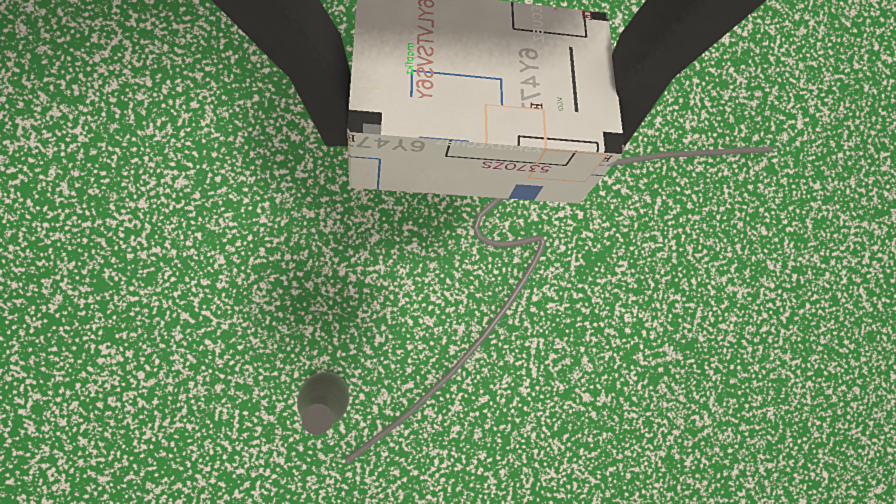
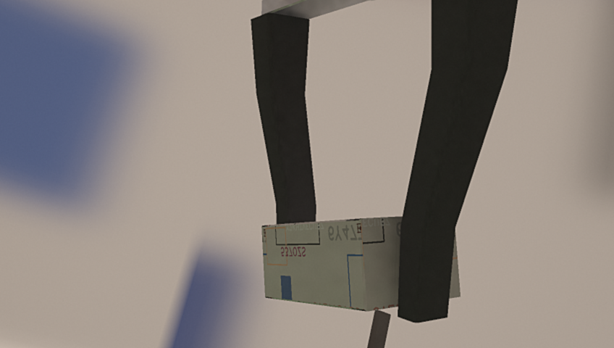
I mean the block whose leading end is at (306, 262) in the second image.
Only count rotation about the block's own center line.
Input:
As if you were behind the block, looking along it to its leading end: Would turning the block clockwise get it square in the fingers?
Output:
No
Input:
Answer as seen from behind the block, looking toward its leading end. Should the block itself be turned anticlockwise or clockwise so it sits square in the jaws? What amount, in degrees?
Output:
Anticlockwise, 8.5°
